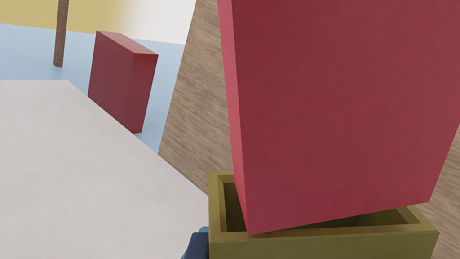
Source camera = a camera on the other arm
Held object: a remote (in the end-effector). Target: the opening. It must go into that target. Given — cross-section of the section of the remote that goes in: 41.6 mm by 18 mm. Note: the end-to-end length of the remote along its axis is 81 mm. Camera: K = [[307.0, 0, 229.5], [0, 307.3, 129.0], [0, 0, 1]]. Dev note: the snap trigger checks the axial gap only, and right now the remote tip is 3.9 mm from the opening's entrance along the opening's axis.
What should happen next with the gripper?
Swing the remote's back end 10 deg further from the camera, pivoting on its tip. Twist it 5 deg clockwise, as seen from its back end. Shift the remote 0.0036 m to the left and 0.0026 m further from the camera. Then guide it straight in.
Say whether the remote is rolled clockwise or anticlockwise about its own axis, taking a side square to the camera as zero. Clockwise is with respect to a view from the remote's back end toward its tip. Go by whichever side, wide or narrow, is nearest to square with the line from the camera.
Anticlockwise
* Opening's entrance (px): [308, 196]
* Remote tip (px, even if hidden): [323, 192]
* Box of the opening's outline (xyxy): [222, 173, 411, 227]
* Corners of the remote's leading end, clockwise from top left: [238, 184], [381, 160], [420, 202], [252, 233]
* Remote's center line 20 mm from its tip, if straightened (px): [336, 117]
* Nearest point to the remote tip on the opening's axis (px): [309, 184]
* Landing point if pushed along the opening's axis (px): [321, 205]
